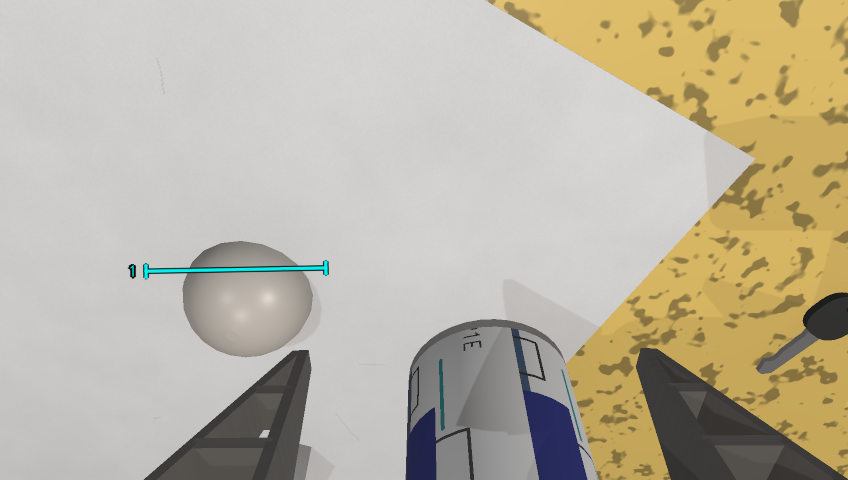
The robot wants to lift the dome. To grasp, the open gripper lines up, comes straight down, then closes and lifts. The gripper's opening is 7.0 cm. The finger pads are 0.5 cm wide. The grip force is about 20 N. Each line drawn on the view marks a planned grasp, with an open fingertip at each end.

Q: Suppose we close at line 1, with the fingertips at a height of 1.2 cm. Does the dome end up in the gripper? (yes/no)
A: no
